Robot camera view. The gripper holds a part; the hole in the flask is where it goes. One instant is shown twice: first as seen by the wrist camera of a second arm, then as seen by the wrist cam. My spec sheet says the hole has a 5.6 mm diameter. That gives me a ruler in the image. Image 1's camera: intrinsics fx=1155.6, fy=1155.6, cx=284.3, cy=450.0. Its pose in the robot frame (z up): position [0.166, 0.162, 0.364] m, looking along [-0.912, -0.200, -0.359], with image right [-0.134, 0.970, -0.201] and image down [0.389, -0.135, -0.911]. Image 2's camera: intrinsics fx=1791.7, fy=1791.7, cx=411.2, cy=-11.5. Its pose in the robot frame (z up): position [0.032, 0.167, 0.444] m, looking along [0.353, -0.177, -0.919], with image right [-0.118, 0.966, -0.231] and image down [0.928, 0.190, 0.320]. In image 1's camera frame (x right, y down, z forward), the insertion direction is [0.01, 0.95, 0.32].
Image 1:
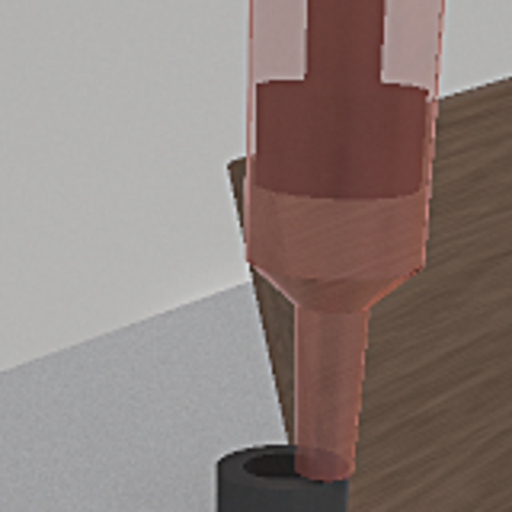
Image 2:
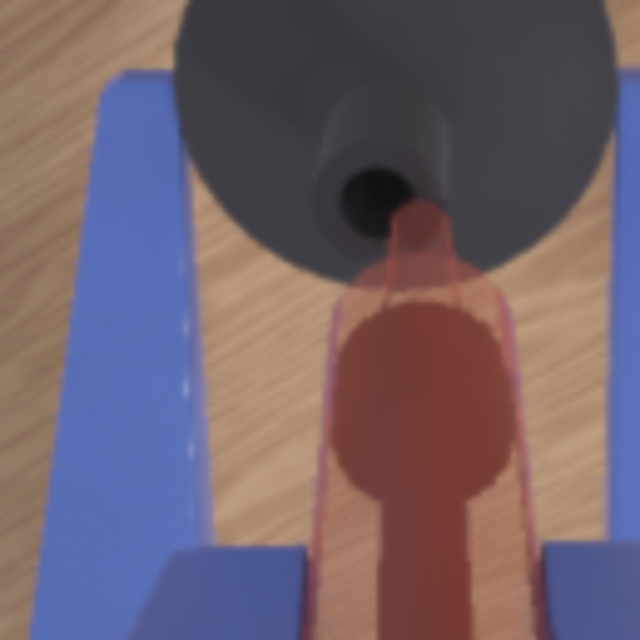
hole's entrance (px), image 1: (281, 465)
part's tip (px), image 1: (324, 469)
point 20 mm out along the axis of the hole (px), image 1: (279, 180)
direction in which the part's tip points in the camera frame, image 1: [-0.03, 0.93, 0.38]
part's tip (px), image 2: (420, 226)
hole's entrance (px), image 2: (378, 203)
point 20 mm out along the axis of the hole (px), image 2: (359, 334)
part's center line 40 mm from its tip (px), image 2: (424, 597)
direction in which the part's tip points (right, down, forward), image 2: [0.00, -0.34, 0.94]
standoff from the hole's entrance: 0.3 mm
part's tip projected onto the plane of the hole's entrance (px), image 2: (420, 225)
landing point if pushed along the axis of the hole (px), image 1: (324, 473)
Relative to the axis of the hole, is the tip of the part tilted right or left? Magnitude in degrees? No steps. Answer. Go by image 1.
left, 2°
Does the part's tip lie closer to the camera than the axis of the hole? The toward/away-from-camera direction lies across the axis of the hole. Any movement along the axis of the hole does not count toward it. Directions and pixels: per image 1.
yes
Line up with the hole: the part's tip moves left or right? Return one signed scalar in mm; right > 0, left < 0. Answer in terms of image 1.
-3.0
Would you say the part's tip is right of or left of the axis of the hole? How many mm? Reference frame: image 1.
right, 3.0 mm
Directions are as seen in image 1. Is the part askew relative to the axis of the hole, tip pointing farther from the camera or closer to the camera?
farther
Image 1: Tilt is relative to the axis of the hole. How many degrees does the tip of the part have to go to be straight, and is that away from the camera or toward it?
3°, toward the camera
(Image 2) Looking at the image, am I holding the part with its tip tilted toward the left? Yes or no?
Yes
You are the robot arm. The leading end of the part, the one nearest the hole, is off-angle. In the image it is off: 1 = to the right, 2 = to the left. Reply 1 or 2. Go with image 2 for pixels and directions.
2
